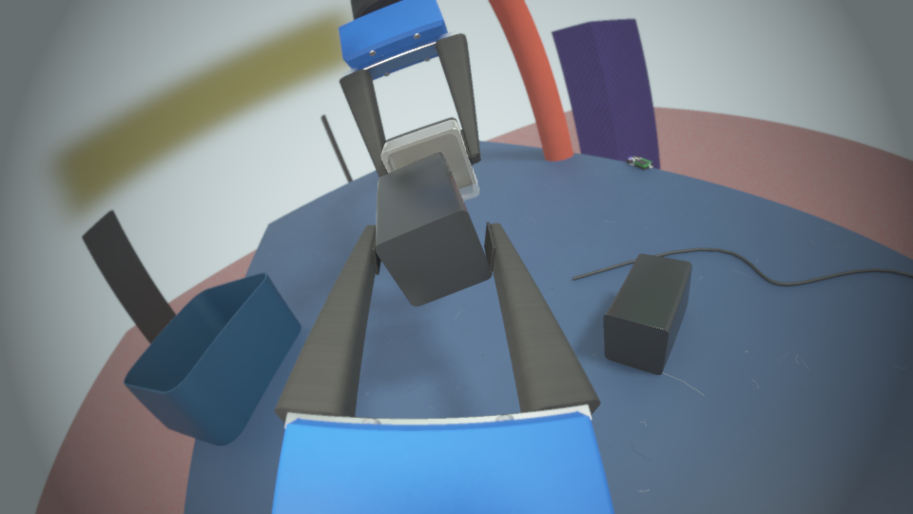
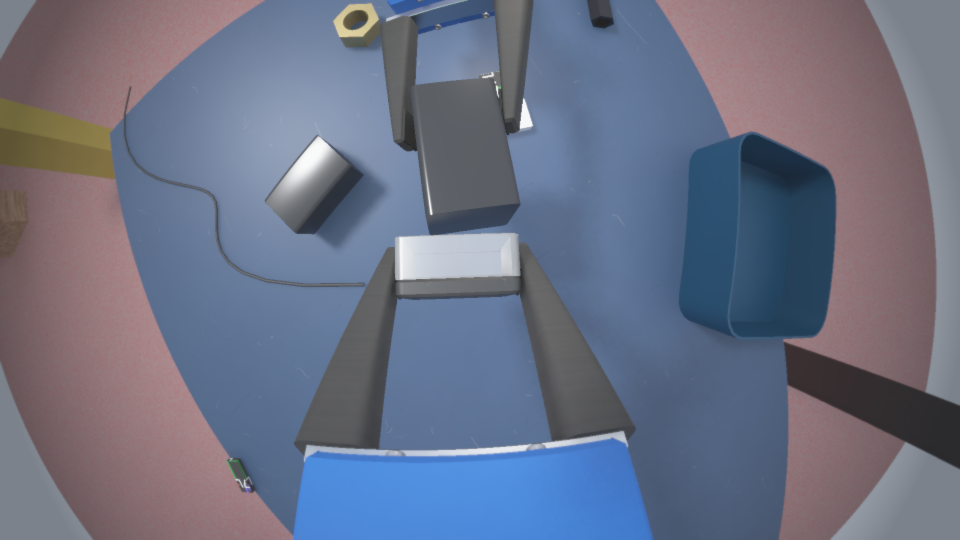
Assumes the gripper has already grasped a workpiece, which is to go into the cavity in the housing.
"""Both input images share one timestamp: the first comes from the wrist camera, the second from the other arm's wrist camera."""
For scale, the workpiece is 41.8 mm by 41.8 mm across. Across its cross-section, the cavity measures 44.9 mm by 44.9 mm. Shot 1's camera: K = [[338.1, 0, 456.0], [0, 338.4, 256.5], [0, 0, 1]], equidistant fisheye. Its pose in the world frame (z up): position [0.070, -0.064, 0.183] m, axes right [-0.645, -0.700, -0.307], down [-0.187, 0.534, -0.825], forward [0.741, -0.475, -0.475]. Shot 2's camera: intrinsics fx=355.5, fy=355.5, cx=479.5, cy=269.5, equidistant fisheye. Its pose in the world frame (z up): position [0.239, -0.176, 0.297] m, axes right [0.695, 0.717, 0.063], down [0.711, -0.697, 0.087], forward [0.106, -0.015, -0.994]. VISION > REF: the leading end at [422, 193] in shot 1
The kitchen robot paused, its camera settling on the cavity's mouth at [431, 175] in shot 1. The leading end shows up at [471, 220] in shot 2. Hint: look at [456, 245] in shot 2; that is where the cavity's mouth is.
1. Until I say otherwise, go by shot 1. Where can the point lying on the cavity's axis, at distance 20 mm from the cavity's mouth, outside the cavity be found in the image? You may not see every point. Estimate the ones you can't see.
[431, 190]

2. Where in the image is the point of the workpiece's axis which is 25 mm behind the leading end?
[426, 214]

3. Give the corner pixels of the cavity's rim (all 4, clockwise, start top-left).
[384, 156], [454, 131], [476, 194], [411, 214]

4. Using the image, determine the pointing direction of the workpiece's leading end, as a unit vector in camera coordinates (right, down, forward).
[-0.18, -0.61, 0.77]

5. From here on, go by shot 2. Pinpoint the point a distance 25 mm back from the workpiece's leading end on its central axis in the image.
[463, 172]

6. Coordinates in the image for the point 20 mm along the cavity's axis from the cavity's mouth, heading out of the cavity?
[455, 203]

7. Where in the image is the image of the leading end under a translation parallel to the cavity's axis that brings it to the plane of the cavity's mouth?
[472, 246]

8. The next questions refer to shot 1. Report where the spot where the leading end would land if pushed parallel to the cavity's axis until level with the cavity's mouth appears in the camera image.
[423, 184]

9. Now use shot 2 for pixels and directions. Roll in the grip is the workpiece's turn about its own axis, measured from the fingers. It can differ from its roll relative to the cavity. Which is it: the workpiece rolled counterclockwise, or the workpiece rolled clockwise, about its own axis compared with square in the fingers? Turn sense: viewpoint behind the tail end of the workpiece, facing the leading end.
counterclockwise

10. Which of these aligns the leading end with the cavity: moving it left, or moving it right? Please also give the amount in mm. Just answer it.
7.1 mm left

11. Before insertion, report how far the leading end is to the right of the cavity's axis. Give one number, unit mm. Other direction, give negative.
7.1

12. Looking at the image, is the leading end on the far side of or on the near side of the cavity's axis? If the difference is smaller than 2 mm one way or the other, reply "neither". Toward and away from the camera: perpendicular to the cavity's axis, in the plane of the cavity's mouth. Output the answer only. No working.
far side

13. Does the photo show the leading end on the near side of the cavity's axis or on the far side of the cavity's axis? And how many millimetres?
4.1 mm to the far side
